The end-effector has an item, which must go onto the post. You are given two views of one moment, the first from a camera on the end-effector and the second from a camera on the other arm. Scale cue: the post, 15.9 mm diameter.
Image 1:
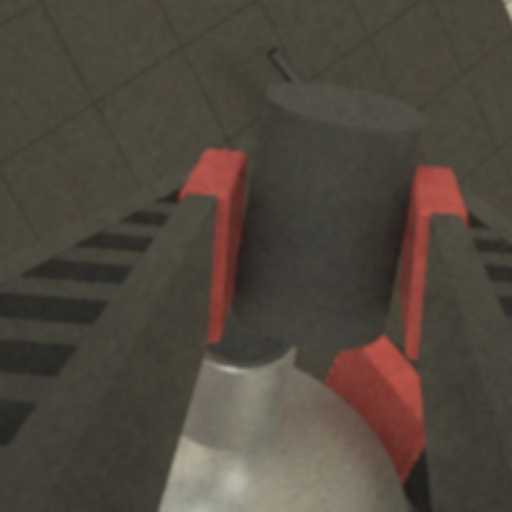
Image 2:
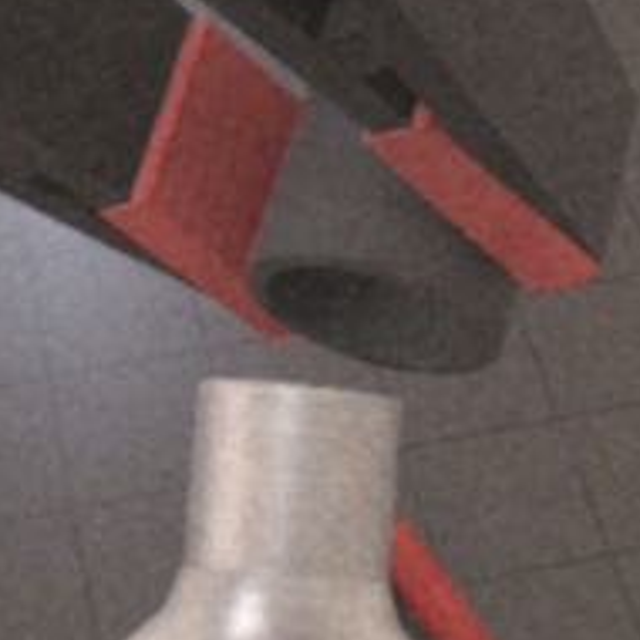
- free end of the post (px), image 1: [239, 323]
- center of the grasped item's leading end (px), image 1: [307, 313]
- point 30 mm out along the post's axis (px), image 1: [274, 132]
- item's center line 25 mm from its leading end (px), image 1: [343, 123]
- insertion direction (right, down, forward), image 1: [-0.17, 0.87, 0.46]
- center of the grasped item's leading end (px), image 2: [370, 318]
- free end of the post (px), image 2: [300, 390]
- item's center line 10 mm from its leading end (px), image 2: [408, 200]
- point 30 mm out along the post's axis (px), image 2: [332, 9]
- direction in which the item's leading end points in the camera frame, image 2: [-0.30, 0.91, -0.29]
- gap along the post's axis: 5.1 mm
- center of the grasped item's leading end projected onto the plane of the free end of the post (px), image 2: [365, 387]
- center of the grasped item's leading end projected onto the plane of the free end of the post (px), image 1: [300, 343]
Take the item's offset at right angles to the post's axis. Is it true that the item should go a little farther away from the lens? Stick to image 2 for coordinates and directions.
Yes
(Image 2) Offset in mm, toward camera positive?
6.9 mm
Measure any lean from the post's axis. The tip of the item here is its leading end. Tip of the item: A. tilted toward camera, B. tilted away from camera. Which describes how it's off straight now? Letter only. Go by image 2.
A
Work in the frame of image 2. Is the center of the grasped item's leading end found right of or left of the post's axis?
right
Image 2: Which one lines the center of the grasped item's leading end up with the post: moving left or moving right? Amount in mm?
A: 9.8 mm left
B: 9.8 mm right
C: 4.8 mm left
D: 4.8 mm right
C
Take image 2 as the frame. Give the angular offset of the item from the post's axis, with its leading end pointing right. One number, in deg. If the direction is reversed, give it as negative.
-13
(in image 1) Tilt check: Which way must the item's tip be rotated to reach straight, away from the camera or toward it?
The tip must be rotated 19° away from the camera.
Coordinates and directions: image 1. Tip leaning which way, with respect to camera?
Toward the camera.
